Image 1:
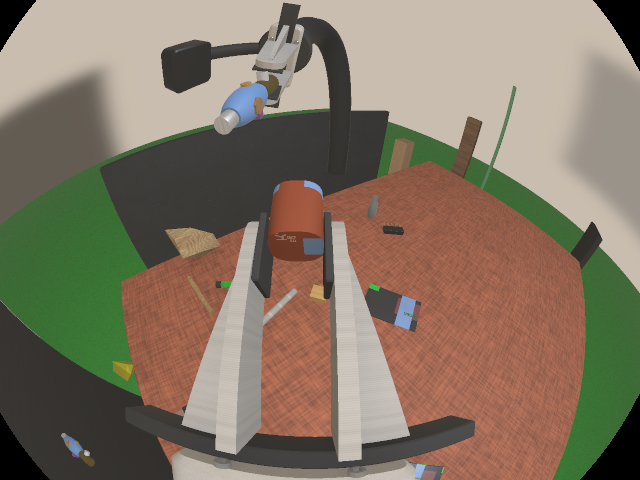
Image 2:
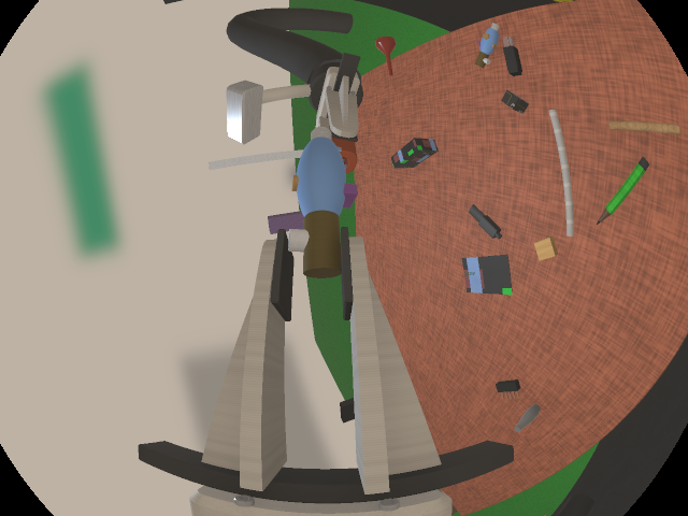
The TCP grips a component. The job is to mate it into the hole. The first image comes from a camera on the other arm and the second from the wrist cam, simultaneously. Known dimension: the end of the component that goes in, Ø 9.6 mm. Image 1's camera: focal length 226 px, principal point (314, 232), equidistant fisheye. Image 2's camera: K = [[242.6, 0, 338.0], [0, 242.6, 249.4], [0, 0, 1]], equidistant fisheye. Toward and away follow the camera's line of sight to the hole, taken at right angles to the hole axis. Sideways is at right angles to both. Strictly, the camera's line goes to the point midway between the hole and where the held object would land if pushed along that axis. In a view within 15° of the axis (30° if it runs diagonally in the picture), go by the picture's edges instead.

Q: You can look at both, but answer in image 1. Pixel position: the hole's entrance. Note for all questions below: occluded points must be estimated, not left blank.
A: (299, 199)

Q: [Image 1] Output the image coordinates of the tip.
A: (222, 126)

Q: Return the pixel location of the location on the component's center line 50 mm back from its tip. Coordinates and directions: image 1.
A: (261, 90)

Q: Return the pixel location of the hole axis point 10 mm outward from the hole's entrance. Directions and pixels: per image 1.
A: (300, 182)

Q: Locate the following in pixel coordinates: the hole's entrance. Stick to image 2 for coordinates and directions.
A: (341, 163)

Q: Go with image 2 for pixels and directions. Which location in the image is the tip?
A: (321, 133)

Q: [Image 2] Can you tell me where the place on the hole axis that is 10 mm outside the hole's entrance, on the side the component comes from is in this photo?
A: (342, 172)

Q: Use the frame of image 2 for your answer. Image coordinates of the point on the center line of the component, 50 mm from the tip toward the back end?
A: (321, 229)

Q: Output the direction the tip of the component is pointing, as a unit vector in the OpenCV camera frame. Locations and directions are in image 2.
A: [-0.04, -0.93, 0.36]

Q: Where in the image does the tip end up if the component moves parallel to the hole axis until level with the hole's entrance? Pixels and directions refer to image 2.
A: (322, 108)

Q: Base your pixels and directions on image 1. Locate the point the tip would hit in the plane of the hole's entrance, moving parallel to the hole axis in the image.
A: (200, 167)

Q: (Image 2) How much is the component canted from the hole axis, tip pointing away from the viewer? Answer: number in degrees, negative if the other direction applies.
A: -11

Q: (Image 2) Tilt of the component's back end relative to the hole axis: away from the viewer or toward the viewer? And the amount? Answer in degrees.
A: Away, 11°

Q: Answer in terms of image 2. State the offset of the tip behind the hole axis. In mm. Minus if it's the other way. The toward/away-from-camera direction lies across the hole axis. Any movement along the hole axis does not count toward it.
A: -40.5

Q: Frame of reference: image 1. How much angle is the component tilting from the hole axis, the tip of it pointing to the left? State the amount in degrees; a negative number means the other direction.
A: +11

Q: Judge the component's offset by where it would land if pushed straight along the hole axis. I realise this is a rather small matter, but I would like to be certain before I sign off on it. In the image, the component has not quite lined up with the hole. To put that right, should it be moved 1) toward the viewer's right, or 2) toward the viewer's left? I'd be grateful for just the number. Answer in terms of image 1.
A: 1
